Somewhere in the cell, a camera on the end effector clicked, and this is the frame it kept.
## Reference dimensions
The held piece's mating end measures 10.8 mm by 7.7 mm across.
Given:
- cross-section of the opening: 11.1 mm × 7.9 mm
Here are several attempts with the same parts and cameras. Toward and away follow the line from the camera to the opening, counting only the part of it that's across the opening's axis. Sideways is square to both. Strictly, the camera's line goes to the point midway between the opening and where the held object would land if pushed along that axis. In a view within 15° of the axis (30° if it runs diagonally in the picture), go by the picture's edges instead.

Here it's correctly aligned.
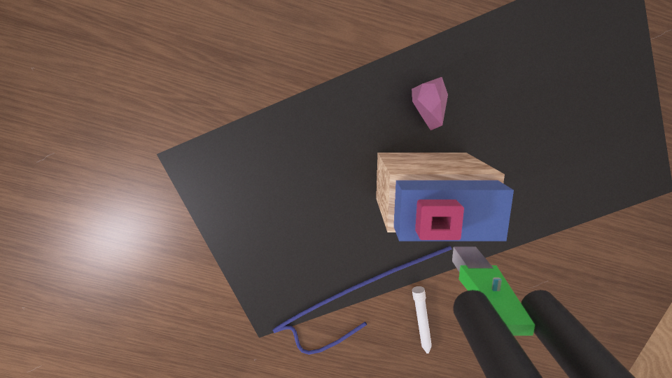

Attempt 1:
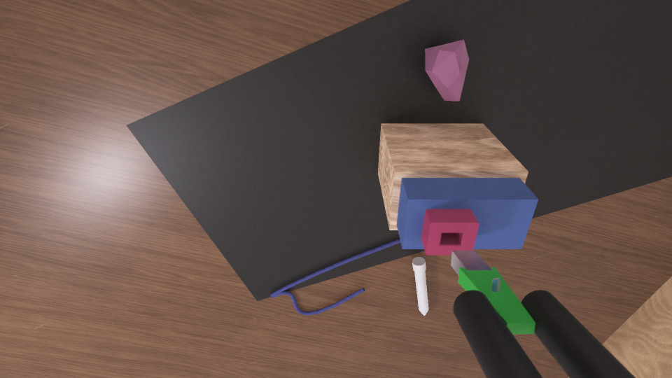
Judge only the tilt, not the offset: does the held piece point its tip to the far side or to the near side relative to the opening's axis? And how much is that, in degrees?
15° to the far side
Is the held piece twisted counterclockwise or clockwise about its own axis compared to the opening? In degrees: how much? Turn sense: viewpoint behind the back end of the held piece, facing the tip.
0°
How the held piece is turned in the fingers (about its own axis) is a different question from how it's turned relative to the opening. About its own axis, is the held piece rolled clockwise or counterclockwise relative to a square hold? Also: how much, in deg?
0°
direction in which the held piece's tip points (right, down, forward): [-0.01, -0.24, 0.97]

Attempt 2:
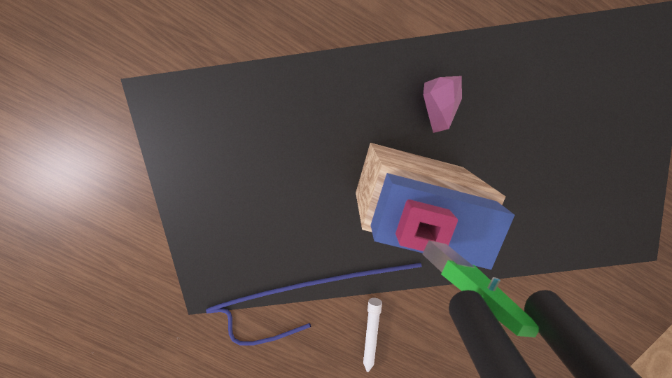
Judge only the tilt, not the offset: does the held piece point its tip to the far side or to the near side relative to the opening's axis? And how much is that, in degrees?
15° to the near side
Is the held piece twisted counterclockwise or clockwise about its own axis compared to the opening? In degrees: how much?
6° clockwise
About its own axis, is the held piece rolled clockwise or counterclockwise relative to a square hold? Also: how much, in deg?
22° clockwise
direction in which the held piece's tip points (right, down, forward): [-0.34, -0.35, 0.87]
